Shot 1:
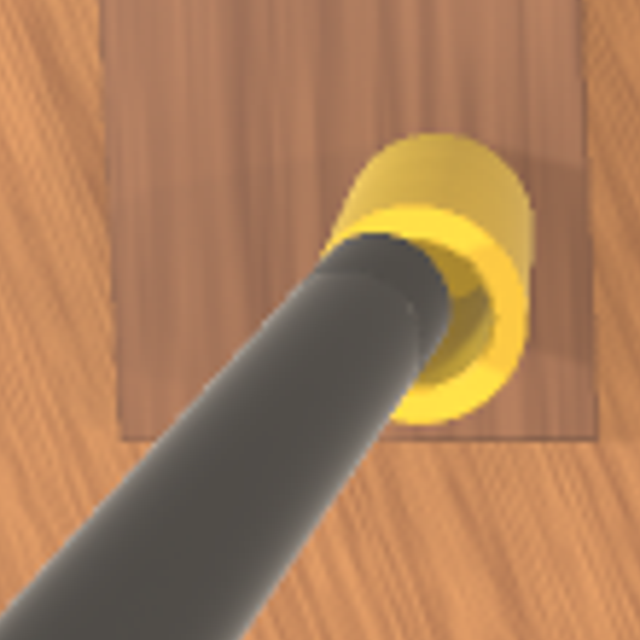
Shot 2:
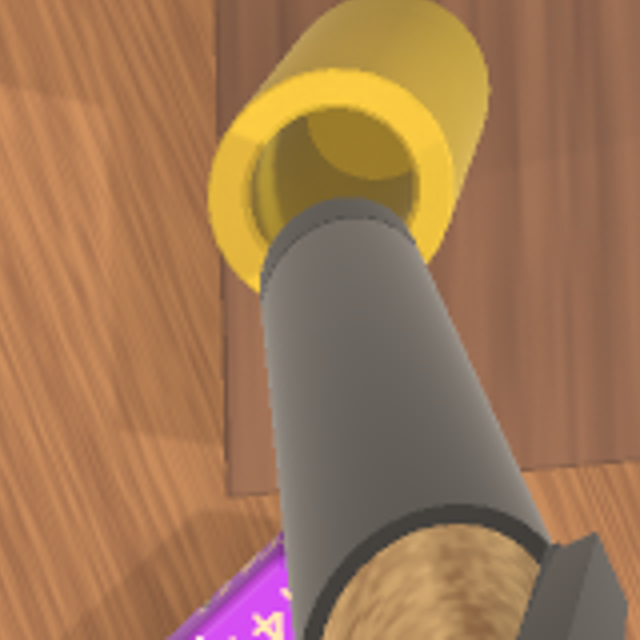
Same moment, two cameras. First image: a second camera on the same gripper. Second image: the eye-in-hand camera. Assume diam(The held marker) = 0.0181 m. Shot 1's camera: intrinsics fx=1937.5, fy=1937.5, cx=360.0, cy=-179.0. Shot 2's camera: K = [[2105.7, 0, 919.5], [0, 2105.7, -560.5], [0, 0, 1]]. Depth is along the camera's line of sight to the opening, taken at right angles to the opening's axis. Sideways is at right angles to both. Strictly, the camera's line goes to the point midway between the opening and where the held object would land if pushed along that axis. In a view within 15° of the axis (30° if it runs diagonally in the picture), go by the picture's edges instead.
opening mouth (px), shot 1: (416, 316)
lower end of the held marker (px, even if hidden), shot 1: (384, 297)
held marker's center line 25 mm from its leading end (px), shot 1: (319, 380)
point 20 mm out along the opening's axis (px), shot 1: (403, 365)
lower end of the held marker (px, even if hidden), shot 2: (340, 276)
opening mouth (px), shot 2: (331, 191)
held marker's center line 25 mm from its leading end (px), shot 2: (354, 327)
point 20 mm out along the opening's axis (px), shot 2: (302, 244)
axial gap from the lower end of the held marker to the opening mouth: 12.5 mm
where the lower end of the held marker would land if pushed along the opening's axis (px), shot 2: (356, 242)
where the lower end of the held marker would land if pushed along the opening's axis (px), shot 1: (392, 270)
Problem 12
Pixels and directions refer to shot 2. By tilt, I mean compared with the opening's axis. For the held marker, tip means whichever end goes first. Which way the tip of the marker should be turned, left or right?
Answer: It should be turned to the right.
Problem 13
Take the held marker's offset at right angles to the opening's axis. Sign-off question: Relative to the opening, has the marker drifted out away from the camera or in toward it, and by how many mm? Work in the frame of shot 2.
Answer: Out away from the camera, 4.1 mm
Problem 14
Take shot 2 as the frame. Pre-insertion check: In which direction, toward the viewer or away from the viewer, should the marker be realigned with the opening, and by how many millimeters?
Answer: Toward the viewer, 4.1 mm
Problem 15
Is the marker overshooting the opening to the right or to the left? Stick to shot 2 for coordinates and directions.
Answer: right
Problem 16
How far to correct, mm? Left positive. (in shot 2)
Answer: 5.6 mm
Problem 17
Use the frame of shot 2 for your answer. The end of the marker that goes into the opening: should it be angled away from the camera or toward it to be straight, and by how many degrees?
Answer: Toward the camera, 10.9°
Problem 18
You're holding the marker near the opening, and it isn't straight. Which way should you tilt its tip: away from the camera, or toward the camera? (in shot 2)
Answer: toward
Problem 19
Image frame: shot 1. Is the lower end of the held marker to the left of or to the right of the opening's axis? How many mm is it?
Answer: 4.6 mm left
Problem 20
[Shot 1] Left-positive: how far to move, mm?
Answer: -4.6 mm
